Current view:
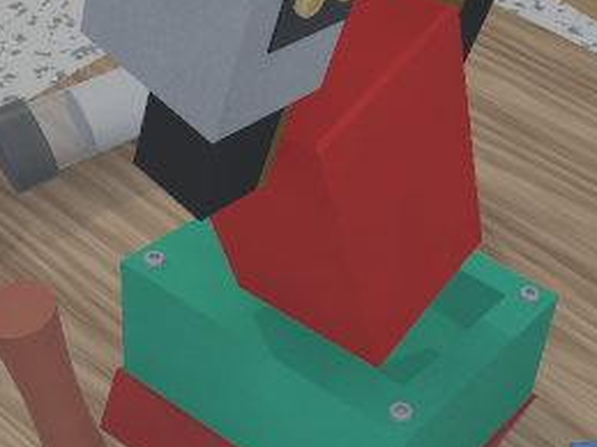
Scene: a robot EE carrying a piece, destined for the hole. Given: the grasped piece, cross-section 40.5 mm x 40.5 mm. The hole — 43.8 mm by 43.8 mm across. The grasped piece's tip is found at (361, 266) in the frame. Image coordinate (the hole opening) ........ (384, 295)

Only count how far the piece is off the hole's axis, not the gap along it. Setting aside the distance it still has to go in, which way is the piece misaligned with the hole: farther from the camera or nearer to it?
Nearer
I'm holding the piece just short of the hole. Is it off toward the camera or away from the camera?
It's off toward the camera.
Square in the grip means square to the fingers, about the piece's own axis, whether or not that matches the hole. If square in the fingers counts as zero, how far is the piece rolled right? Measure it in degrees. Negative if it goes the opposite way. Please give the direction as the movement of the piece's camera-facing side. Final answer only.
0
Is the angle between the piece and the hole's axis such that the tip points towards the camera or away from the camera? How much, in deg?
18 degrees away
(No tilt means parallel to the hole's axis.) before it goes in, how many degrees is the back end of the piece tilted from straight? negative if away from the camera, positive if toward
+18°
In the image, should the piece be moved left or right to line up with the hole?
Right
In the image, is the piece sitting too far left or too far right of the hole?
Left
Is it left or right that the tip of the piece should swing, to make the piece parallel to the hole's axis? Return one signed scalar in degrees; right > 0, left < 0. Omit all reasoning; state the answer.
-13
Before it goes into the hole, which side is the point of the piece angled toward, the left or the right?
It's angled toward the right.
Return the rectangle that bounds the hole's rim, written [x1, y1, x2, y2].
[254, 218, 506, 386]
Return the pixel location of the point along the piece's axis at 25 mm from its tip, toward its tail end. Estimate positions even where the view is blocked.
(344, 200)
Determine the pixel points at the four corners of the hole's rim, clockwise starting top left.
(254, 296), (368, 218), (506, 295), (403, 386)
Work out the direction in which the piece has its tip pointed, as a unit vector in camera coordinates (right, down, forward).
[0.07, 0.58, 0.81]
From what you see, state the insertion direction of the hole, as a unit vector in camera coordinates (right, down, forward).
[-0.17, 0.78, 0.60]
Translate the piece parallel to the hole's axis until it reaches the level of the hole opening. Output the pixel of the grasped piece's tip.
(356, 303)
